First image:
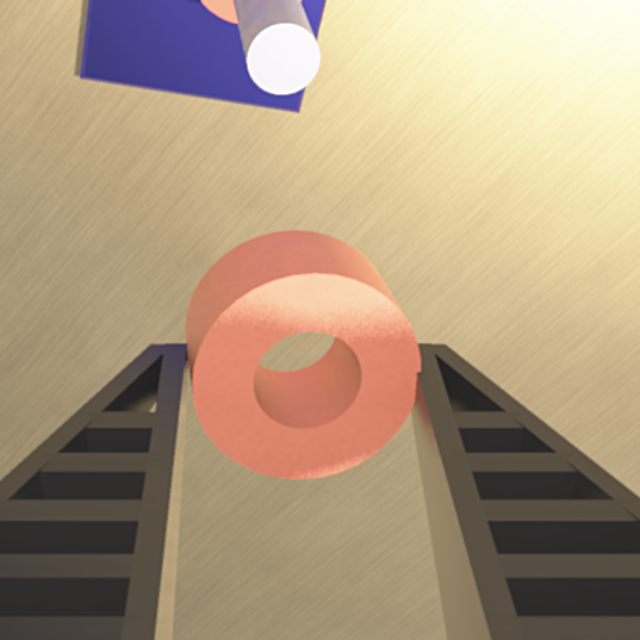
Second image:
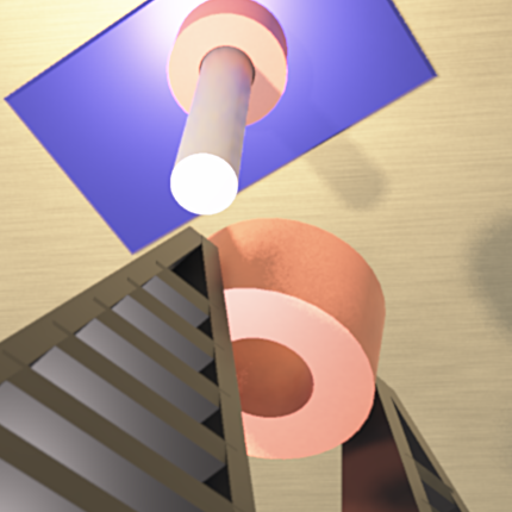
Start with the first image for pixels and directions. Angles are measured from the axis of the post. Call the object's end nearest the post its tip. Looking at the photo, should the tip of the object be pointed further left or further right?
It should be pointed further right.
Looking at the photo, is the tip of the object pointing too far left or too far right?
It's pointing too far left.
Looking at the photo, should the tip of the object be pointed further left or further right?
It should be pointed further right.
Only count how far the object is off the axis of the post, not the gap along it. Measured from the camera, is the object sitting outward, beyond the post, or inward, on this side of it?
Outward
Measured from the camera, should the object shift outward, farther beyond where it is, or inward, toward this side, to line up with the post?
Inward
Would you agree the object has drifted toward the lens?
No
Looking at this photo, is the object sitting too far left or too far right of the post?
It's sitting too far left.
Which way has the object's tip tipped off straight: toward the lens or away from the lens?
Away from the lens, by 9°.
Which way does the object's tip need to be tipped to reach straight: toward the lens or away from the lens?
Toward the lens, by 9°.
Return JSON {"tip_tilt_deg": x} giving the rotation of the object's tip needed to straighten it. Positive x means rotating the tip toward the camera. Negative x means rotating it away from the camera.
{"tip_tilt_deg": 9}
